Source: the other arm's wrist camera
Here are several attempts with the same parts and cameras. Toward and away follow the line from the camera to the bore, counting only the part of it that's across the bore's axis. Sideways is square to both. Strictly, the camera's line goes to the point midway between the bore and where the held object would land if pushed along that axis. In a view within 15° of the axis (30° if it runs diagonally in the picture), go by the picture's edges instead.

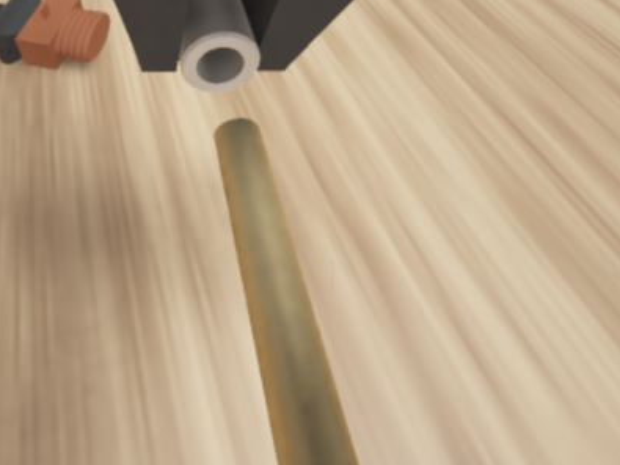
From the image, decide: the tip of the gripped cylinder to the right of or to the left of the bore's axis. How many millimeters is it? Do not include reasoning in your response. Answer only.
0.0 mm

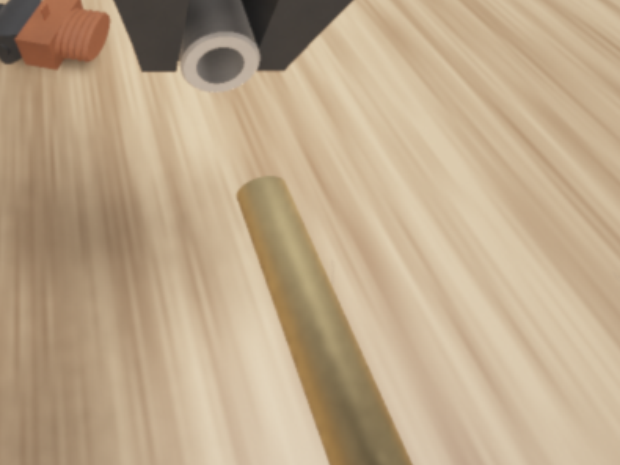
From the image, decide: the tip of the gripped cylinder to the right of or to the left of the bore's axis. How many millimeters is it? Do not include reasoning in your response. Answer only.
0.9 mm right

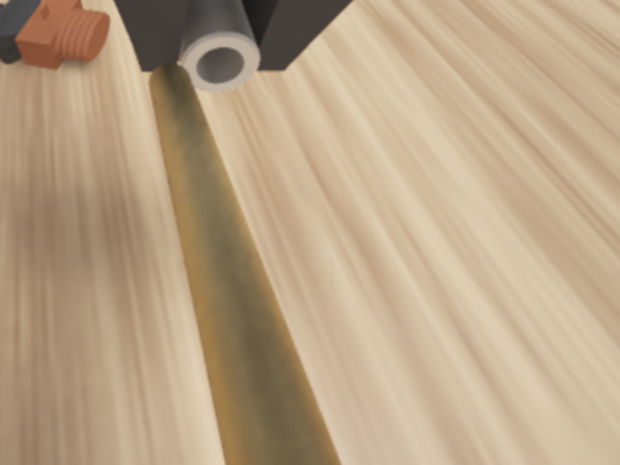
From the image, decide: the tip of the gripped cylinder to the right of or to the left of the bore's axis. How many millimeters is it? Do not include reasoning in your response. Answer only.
6.2 mm left

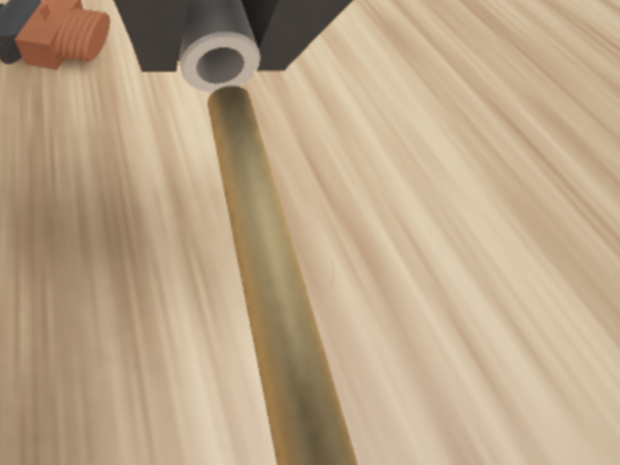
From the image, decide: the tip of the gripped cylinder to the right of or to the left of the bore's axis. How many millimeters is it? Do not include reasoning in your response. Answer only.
0.0 mm

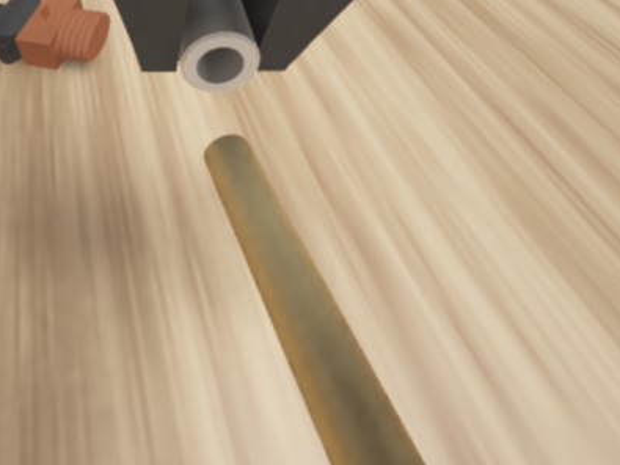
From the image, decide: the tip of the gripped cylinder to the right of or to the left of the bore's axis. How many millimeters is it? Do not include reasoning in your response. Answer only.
1.5 mm left

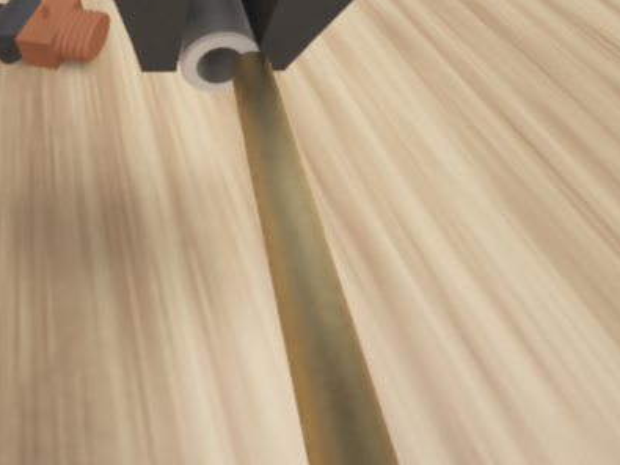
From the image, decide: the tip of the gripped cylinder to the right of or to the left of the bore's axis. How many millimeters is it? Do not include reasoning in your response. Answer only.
3.4 mm right

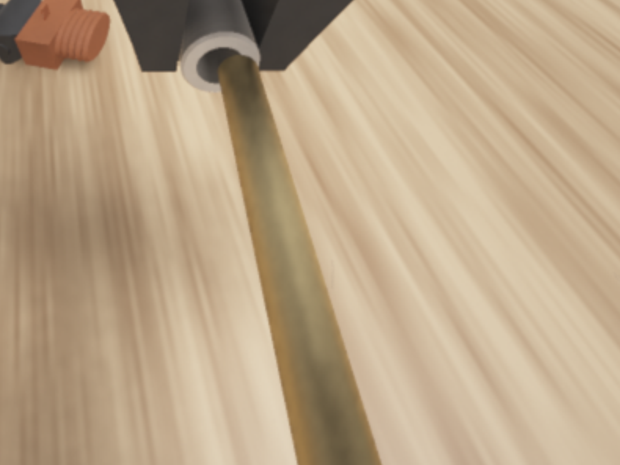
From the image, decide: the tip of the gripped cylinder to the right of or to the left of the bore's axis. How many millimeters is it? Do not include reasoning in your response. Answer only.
1.9 mm right

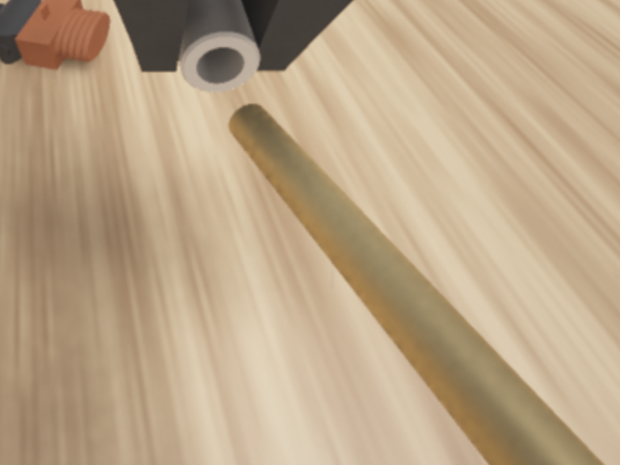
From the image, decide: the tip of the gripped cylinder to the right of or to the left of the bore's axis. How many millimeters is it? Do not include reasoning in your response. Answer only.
1.5 mm right
